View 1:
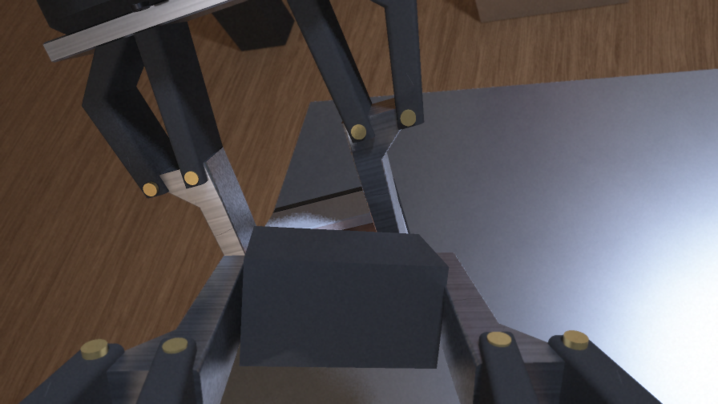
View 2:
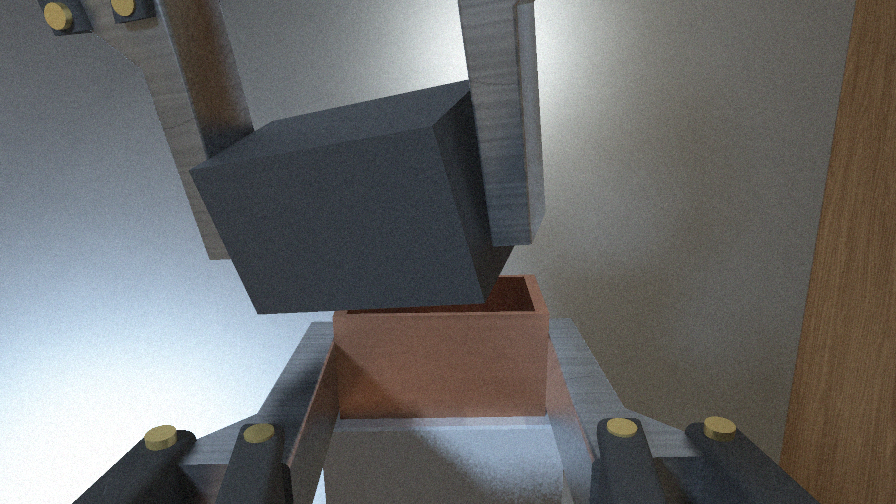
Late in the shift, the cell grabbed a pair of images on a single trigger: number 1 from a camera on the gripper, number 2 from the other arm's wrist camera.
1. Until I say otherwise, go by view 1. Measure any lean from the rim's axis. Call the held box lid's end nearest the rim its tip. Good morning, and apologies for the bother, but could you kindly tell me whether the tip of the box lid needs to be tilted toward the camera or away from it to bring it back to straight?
Toward
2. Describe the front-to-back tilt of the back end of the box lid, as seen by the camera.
Leaning toward the camera
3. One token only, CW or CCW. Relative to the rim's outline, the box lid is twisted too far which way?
CW
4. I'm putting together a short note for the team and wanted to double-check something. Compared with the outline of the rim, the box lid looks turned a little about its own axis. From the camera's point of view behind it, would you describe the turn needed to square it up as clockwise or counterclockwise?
Counterclockwise
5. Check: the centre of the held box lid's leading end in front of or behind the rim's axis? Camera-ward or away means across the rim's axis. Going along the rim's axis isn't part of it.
In front
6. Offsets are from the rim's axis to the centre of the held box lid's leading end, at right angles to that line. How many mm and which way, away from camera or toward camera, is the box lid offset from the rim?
16.1 mm toward the camera.
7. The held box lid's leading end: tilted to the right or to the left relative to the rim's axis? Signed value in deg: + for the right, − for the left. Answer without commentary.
-9
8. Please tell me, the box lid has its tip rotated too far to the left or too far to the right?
Too far to the left.
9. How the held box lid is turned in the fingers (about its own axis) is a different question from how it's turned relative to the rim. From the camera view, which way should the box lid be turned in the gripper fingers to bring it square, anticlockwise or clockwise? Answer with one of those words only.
anticlockwise
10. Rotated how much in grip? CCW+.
-5°
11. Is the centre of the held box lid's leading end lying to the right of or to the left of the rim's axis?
Right
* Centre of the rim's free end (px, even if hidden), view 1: (323, 296)
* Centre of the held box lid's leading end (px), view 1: (334, 273)
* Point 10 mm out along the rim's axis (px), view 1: (318, 313)
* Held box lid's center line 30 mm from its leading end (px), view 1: (344, 313)
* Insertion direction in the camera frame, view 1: [0.10, -0.38, 0.92]
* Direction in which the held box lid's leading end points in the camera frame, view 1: [-0.12, -0.20, 0.97]
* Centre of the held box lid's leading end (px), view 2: (391, 272)
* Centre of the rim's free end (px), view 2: (441, 294)
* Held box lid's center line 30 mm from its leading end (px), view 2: (340, 131)
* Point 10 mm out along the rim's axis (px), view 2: (440, 252)
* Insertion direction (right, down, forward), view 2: [0.01, 0.95, 0.32]
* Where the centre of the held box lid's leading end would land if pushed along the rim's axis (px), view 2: (393, 318)
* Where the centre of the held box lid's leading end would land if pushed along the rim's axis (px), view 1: (339, 257)
